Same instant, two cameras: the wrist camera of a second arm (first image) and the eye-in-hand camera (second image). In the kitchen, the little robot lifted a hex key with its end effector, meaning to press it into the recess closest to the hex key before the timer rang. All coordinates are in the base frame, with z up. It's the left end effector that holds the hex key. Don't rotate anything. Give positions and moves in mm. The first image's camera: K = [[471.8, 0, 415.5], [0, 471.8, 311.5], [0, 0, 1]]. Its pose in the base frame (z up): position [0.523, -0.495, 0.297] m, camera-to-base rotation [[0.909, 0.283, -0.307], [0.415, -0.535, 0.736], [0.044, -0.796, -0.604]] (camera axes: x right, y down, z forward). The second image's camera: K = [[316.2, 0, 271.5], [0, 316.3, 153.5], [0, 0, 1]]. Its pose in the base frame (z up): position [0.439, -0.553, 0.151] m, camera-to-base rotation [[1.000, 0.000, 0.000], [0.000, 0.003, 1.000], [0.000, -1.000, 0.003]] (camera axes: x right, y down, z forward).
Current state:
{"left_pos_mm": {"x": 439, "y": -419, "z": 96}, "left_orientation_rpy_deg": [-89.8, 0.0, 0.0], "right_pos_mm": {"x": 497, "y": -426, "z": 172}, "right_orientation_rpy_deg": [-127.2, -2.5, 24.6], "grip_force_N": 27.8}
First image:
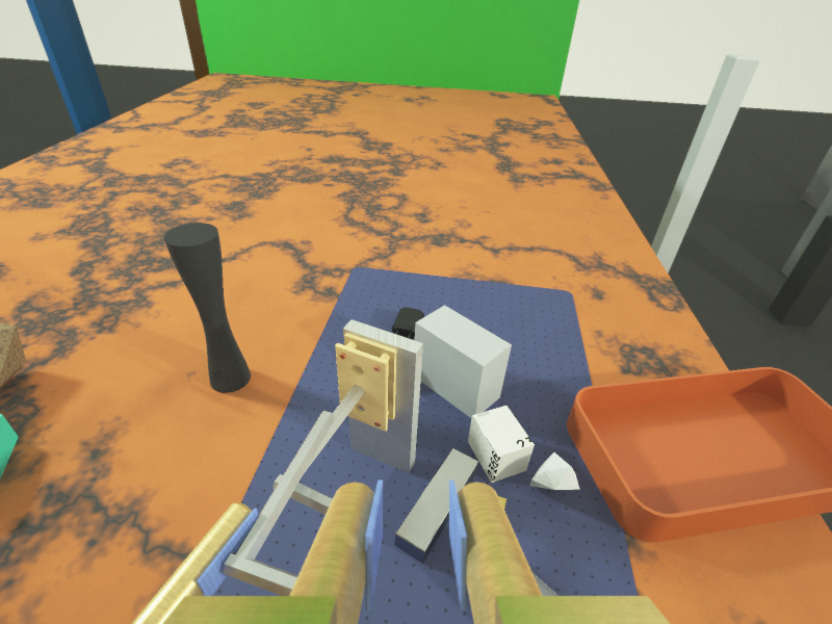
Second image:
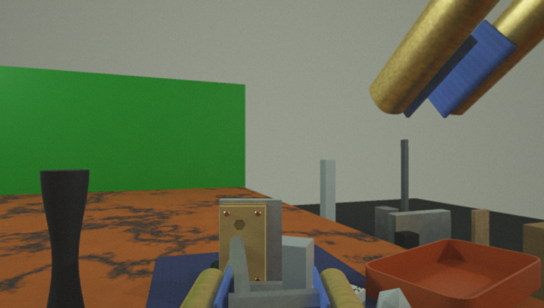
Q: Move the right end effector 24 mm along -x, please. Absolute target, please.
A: {"x": 473, "y": -426, "z": 172}

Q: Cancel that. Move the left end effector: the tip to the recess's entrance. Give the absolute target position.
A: {"x": 437, "y": -385, "z": 99}
